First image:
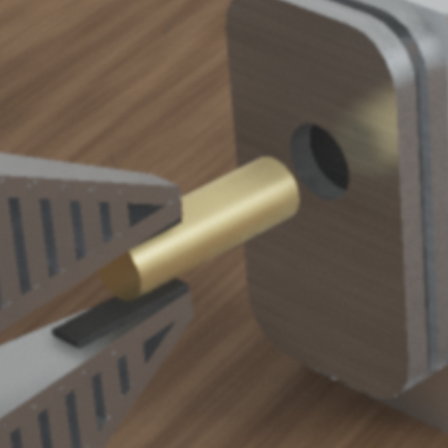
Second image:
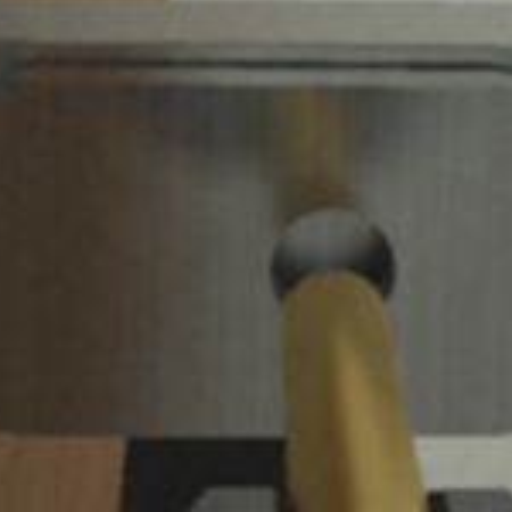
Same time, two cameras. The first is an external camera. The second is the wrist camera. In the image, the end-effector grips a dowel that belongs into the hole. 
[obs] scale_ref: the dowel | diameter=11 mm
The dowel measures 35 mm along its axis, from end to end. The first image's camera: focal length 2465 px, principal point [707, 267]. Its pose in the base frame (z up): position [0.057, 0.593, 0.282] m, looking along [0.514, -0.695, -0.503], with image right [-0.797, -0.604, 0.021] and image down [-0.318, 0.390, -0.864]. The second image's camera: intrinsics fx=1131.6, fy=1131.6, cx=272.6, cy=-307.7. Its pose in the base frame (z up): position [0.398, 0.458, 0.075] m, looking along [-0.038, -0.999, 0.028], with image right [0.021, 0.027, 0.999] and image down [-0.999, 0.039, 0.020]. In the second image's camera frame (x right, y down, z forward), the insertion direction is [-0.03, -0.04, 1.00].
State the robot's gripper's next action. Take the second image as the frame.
It's lined up and straight, so guide it straight in.

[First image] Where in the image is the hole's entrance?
[319, 162]

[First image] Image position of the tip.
[275, 187]

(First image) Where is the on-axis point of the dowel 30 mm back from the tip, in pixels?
[138, 257]

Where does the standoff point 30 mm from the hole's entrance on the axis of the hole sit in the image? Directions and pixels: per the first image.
[186, 229]

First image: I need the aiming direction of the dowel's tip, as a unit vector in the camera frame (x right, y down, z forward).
[0.60, -0.39, 0.70]

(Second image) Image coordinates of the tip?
[333, 323]

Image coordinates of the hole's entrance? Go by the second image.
[333, 271]

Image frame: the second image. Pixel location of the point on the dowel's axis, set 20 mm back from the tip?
[353, 467]

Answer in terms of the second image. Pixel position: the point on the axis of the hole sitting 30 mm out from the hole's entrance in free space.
[361, 467]

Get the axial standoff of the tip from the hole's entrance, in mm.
10.1 mm

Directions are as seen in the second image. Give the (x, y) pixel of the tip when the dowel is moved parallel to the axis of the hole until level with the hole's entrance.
[326, 268]

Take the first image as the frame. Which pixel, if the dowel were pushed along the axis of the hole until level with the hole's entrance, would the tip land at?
[318, 165]
